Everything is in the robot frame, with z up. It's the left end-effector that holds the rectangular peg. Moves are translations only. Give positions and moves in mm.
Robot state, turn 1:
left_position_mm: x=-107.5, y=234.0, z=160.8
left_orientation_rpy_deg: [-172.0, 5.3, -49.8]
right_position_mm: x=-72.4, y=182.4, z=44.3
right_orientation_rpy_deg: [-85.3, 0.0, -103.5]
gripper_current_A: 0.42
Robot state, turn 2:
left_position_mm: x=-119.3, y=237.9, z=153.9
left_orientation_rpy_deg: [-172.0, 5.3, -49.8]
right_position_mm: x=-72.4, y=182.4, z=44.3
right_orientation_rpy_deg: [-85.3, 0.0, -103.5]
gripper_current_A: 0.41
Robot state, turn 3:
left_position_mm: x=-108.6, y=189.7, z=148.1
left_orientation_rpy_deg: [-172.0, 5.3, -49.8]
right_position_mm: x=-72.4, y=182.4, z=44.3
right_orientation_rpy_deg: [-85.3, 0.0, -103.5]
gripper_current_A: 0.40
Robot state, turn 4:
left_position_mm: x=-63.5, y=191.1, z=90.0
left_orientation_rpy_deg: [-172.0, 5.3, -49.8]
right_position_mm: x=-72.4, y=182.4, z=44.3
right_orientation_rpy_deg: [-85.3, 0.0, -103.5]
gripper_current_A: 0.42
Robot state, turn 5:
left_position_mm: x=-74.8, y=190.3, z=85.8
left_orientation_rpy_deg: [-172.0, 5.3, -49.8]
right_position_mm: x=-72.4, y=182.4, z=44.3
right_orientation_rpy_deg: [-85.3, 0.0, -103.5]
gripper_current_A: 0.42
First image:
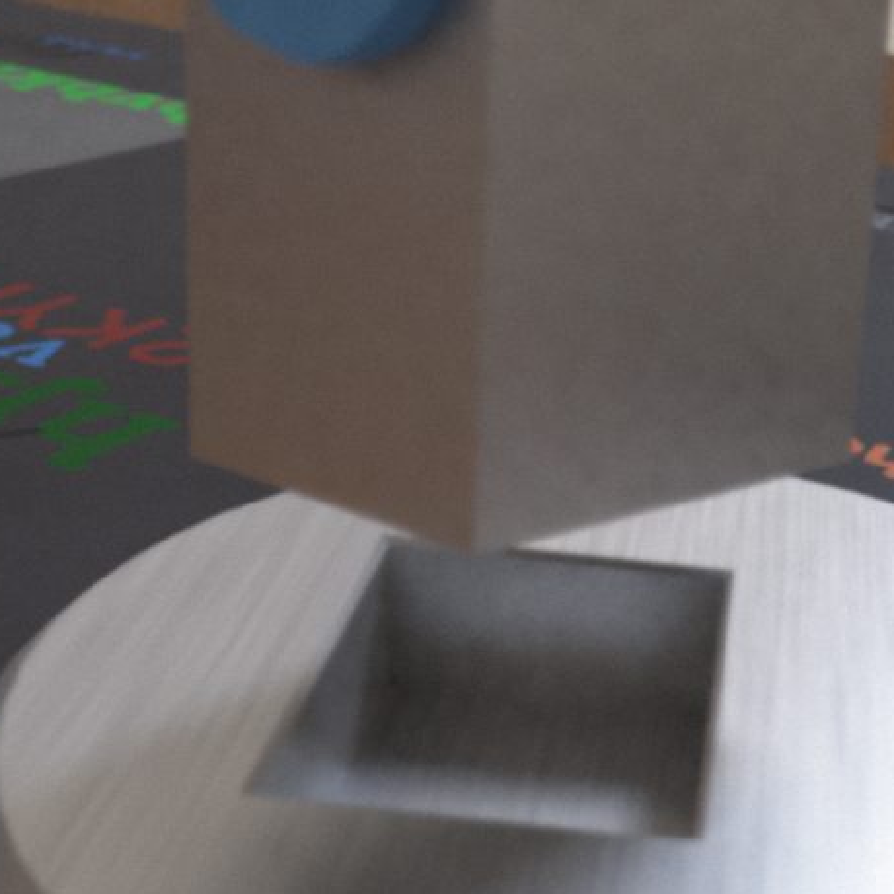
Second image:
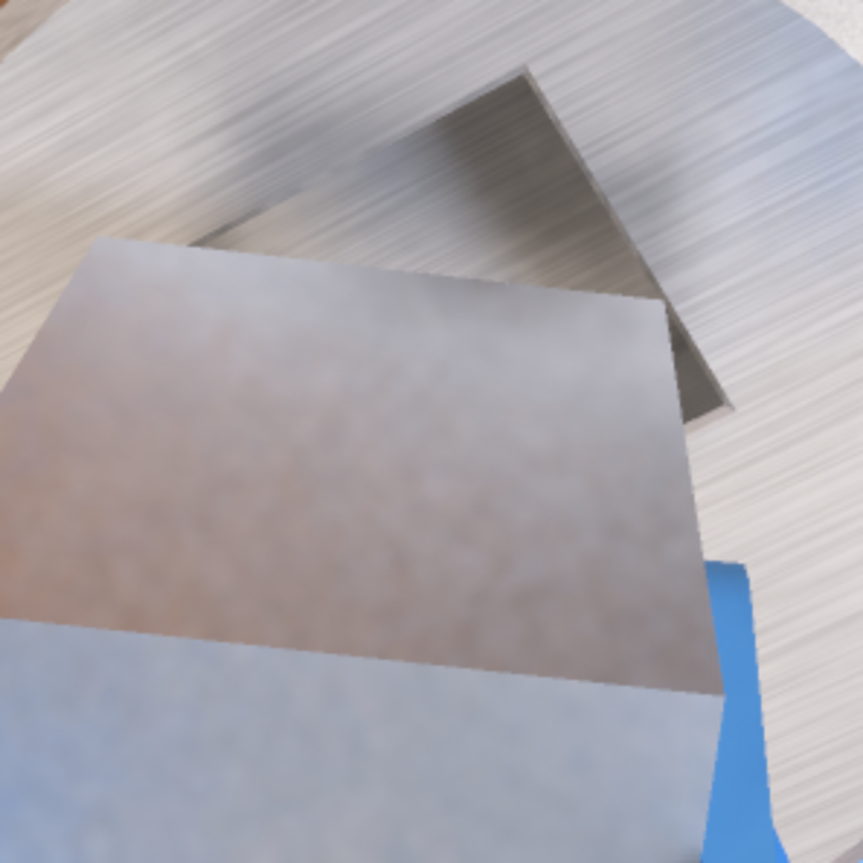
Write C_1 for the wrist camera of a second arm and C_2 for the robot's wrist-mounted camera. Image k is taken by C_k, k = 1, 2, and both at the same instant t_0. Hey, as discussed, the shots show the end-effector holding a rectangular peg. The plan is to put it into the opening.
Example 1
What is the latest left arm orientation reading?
[-172.0, 5.3, -49.8]
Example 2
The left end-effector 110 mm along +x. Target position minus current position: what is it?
x=110.0, y=0.0, z=0.0
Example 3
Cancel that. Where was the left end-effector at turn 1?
x=-107.5, y=234.0, z=160.8
